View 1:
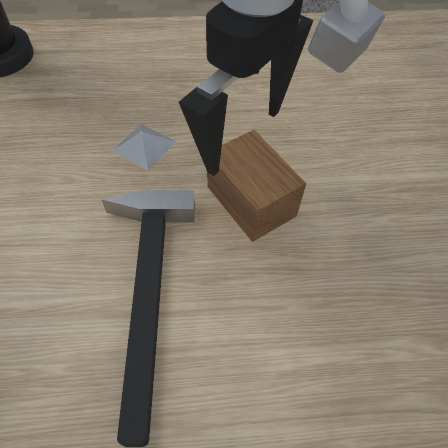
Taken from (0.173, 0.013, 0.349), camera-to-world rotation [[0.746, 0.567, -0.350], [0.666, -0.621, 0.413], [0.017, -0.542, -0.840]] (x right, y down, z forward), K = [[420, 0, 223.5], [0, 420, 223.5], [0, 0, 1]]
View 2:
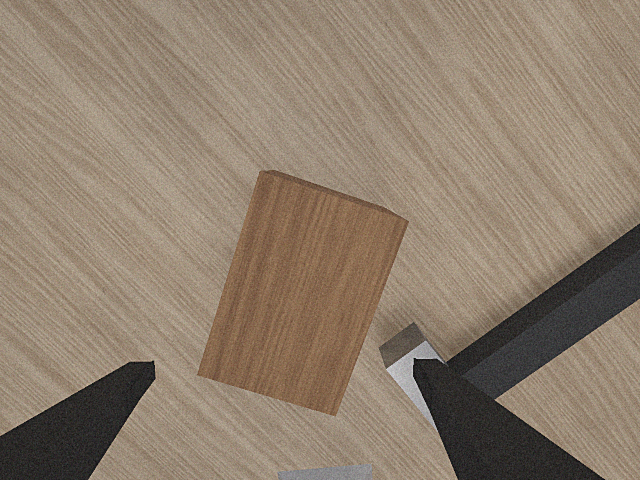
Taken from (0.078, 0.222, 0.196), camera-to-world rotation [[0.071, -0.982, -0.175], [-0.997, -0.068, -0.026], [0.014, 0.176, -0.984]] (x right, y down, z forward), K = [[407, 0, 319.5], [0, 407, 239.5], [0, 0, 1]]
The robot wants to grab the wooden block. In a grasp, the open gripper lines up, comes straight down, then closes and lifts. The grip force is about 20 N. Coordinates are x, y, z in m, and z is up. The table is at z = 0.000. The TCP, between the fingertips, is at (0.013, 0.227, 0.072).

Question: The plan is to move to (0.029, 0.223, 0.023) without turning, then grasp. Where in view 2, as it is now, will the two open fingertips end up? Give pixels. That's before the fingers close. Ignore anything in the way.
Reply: (206, 280) and (398, 279)

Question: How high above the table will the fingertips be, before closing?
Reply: 0.023 m

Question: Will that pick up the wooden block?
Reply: Yes
